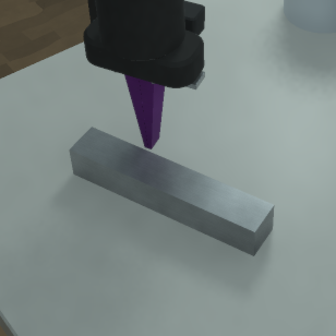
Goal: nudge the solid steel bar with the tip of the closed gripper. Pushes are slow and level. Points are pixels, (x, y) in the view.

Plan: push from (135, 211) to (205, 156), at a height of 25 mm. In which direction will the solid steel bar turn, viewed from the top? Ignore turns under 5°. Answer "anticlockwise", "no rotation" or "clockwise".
anticlockwise
